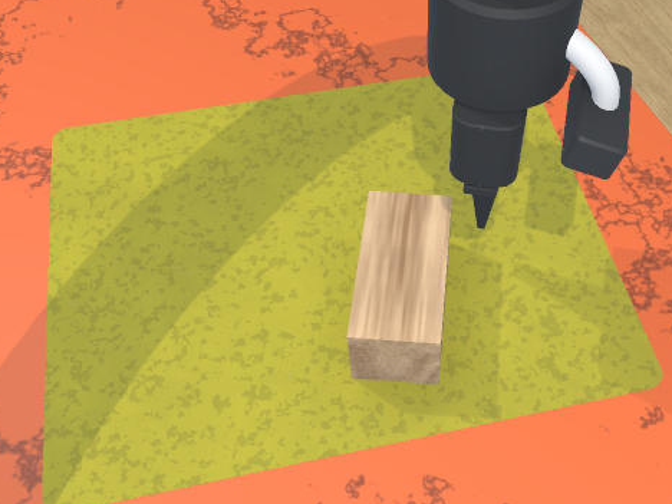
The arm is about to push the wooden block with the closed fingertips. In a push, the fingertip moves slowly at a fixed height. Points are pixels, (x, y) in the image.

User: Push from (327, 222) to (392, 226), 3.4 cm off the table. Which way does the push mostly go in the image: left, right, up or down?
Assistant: right

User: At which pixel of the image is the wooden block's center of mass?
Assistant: (403, 285)

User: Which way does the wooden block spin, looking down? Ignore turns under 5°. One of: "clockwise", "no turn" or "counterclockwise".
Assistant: clockwise
